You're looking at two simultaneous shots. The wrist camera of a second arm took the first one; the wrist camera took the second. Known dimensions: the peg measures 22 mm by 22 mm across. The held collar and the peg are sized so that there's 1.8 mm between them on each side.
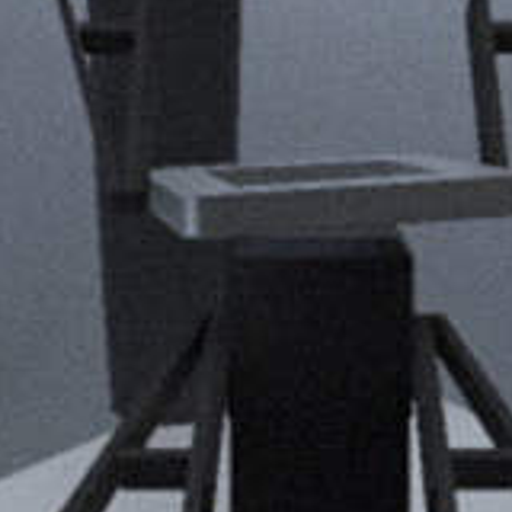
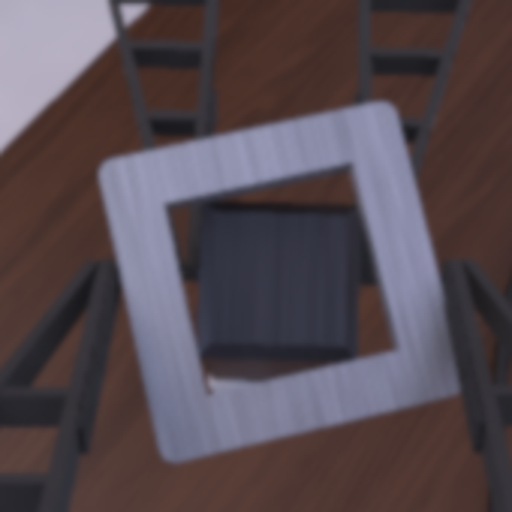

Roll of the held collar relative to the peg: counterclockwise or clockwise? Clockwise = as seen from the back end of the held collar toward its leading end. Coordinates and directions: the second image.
counterclockwise
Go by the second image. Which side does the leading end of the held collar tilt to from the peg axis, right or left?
left
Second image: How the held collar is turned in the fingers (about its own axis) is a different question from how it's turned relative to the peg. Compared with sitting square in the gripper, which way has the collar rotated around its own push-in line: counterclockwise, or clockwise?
It has rotated counterclockwise, by 13 degrees.
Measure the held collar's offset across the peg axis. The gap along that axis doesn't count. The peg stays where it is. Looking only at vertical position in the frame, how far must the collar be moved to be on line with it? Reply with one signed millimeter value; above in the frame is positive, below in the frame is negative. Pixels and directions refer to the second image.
+0.8 mm
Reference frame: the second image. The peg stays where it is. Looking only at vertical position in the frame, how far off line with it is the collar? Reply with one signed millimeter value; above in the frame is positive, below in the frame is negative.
-0.8 mm
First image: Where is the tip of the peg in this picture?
[319, 227]
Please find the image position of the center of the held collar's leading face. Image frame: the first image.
[319, 209]
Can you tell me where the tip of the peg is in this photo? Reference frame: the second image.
[279, 278]
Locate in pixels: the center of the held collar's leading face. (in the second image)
[279, 281]
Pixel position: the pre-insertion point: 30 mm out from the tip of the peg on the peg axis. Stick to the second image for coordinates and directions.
[278, 236]
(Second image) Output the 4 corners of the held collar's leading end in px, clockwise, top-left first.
[100, 171], [388, 109], [461, 393], [164, 465]
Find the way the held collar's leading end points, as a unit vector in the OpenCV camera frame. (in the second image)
[-0.06, 0.16, 0.99]
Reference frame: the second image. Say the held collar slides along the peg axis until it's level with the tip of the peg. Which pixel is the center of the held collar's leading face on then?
[279, 284]
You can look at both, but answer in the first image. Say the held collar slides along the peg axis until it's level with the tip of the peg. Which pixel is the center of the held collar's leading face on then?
[319, 226]
